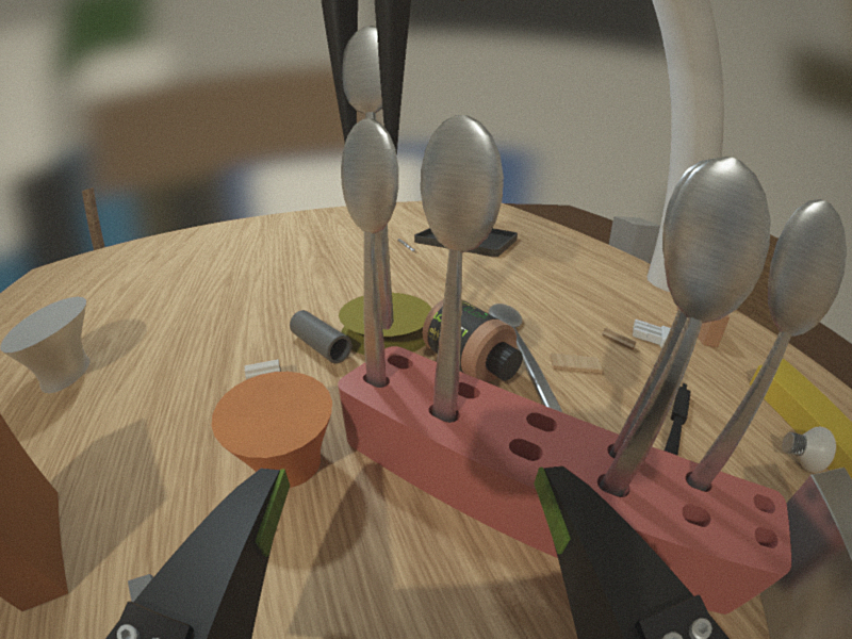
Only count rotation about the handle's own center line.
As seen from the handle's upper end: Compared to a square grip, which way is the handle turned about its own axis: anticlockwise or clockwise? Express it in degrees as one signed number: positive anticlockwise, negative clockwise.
17

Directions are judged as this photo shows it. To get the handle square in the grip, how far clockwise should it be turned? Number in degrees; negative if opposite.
17

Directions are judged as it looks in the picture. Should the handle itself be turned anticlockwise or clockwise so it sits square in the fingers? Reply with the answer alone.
clockwise
